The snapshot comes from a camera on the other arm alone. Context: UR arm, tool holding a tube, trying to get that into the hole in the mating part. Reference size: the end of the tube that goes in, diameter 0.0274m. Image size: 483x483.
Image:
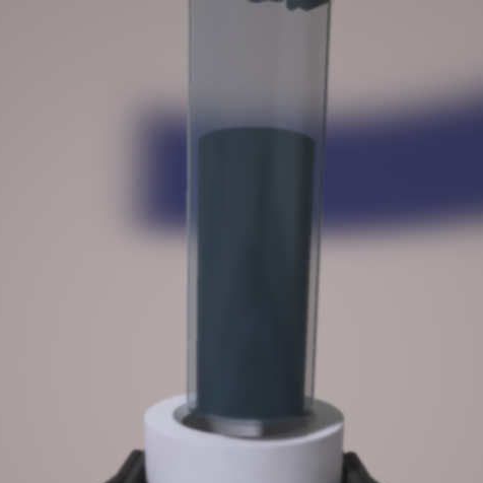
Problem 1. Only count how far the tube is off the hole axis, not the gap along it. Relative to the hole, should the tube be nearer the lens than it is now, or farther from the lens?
Farther
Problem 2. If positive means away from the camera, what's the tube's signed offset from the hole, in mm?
-8.3 mm
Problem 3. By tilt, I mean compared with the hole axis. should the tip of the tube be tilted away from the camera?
yes
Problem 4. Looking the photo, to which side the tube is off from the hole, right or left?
Right
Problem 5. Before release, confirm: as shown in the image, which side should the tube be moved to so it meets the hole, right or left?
Left
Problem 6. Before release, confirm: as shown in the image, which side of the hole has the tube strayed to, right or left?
Right
